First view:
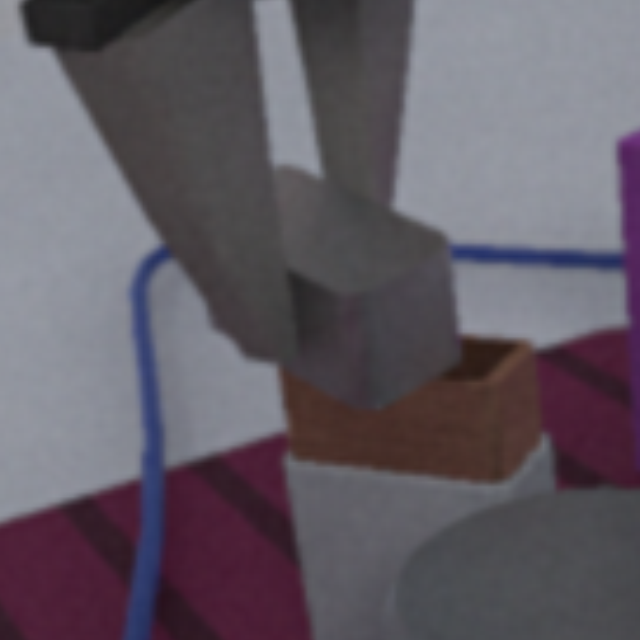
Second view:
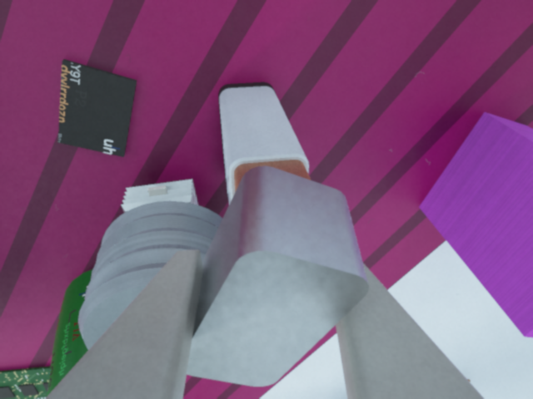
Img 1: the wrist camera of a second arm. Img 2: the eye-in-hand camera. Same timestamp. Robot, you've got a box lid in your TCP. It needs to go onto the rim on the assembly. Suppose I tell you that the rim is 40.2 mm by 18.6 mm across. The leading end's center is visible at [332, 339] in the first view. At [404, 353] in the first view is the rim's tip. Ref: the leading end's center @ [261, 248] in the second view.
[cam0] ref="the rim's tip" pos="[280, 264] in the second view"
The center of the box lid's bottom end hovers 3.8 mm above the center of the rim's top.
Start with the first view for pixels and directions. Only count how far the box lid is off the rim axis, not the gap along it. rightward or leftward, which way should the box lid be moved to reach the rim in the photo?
rightward

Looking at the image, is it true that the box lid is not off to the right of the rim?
Yes

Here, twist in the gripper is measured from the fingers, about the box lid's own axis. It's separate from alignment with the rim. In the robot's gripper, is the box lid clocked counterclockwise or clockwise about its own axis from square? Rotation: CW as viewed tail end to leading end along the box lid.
clockwise

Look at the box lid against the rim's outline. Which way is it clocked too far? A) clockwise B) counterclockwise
A

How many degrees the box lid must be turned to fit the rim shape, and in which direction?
23° counterclockwise

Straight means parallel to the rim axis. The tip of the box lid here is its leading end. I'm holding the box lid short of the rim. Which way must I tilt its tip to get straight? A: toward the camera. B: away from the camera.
A

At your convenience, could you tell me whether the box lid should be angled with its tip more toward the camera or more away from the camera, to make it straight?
Toward
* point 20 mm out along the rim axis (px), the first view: [389, 236]
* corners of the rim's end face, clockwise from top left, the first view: [269, 365], [324, 322], [539, 340], [492, 387]
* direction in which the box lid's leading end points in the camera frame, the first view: [0.09, 0.78, 0.62]
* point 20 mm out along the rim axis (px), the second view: [297, 334]
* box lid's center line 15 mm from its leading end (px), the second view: [260, 306]
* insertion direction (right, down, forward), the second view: [-0.15, -0.59, 0.79]
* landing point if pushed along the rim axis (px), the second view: [258, 237]
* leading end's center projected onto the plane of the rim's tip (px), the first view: [335, 360]

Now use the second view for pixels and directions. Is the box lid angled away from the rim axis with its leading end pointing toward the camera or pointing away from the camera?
toward

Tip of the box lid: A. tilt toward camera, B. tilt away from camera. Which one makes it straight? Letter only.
B

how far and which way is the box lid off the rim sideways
3.5 mm left

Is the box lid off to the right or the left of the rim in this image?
The left

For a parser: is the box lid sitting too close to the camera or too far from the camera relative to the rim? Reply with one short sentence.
It is too close to the camera.

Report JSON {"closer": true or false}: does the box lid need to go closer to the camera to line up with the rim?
{"closer": false}
